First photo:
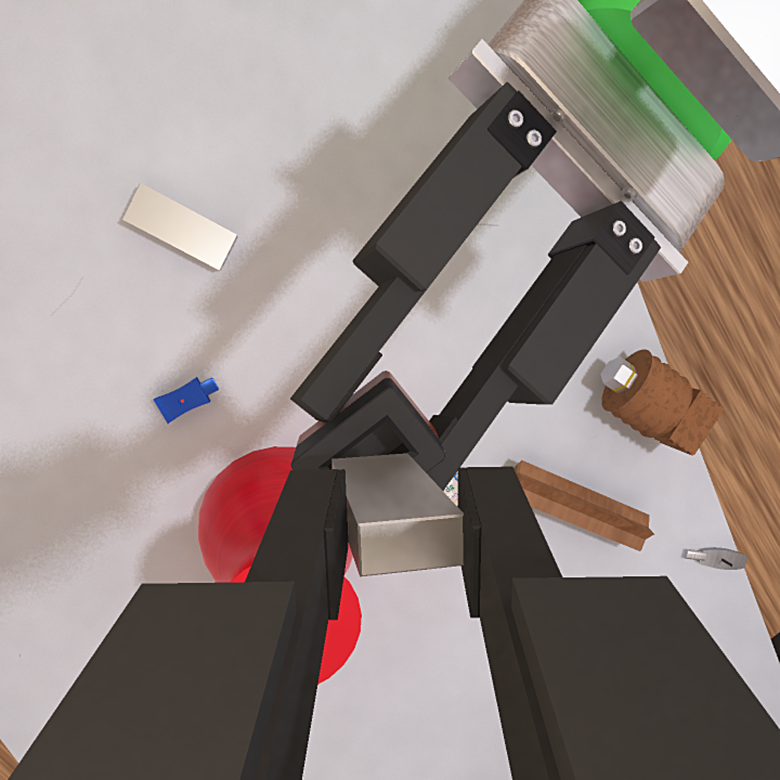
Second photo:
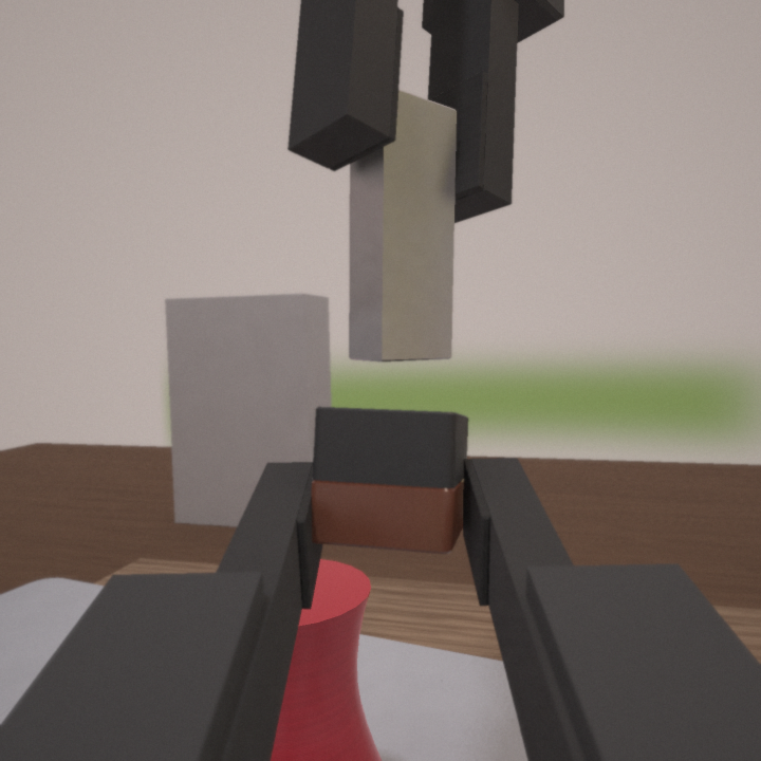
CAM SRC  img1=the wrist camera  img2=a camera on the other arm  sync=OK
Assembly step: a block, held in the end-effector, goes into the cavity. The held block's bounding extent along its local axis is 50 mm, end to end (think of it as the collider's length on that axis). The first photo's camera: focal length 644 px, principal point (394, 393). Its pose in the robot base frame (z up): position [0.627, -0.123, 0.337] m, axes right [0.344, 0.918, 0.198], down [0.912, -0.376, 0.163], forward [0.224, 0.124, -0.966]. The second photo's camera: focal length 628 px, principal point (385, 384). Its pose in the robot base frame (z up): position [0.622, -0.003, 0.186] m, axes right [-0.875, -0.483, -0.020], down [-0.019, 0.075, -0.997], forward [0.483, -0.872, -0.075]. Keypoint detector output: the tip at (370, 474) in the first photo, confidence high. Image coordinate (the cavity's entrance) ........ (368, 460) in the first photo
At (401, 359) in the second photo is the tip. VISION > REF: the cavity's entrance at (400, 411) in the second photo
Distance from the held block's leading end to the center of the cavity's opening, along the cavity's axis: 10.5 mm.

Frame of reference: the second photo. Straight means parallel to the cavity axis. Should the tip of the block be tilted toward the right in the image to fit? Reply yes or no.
no
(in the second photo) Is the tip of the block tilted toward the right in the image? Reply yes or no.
yes
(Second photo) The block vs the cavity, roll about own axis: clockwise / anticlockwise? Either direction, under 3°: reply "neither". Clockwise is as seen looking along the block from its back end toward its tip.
Clockwise
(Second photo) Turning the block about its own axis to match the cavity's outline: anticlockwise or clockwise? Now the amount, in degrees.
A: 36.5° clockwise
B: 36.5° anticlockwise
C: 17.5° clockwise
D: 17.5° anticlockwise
B
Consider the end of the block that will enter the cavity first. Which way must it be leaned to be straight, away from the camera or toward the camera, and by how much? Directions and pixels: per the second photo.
Toward the camera, 9.1°
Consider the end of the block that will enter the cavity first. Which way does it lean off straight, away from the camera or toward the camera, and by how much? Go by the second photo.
Away from the camera, 9.1°
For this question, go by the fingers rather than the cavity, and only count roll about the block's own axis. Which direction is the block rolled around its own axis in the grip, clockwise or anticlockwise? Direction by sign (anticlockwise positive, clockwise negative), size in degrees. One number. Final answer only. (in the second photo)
+0.8
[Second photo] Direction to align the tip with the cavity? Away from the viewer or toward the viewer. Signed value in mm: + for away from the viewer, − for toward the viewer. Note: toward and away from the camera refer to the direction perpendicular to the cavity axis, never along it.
0
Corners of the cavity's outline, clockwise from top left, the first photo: (327, 468), (386, 423), (410, 453), (351, 497)
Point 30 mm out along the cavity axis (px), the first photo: (371, 505)
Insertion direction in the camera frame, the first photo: [-0.06, -0.23, 0.97]
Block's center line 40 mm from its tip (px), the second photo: (403, 155)
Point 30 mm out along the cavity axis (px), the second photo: (406, 264)
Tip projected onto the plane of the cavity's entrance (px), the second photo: (399, 411)
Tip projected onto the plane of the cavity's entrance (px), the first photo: (369, 460)
